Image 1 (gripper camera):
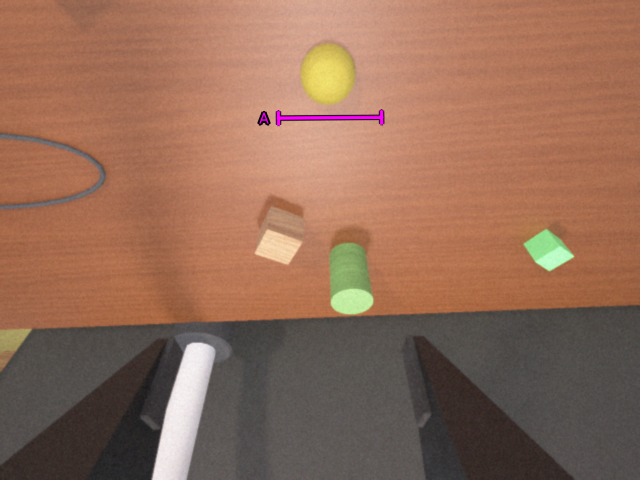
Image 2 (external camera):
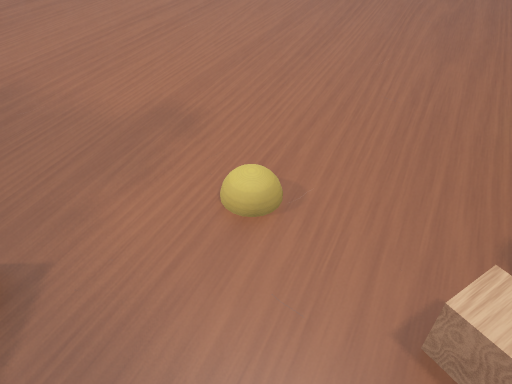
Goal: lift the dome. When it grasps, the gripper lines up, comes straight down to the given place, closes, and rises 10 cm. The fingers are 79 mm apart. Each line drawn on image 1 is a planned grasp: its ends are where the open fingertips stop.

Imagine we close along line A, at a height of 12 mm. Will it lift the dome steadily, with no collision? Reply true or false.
false

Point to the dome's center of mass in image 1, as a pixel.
(328, 78)
